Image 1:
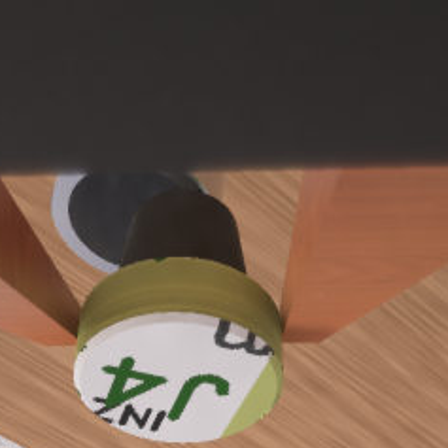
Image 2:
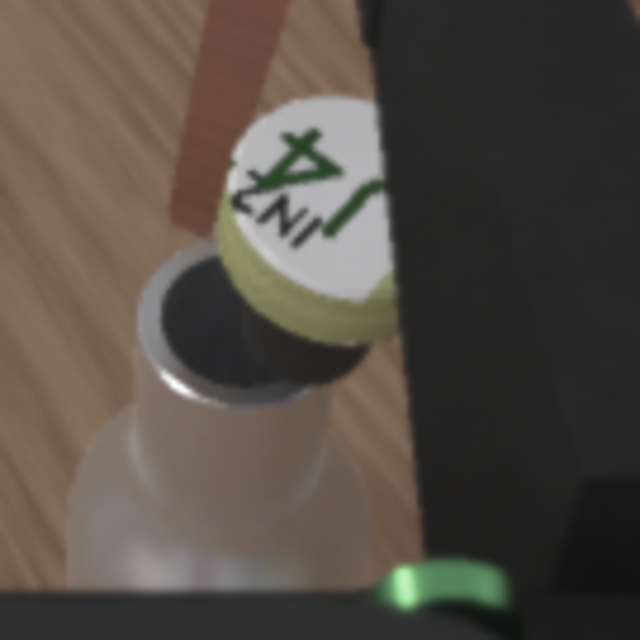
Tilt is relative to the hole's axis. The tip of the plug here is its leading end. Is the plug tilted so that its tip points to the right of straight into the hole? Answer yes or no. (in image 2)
no
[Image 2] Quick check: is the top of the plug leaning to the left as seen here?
No.
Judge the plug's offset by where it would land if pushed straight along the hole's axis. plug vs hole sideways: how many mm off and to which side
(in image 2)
9.4 mm, right
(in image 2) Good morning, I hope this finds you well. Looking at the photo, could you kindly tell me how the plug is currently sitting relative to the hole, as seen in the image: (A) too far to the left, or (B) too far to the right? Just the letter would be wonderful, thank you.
B
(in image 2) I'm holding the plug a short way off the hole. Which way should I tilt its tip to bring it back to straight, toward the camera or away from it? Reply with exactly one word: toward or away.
toward
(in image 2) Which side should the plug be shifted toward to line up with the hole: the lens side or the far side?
the far side
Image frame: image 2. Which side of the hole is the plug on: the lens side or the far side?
the lens side
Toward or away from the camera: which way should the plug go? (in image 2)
Away from the camera
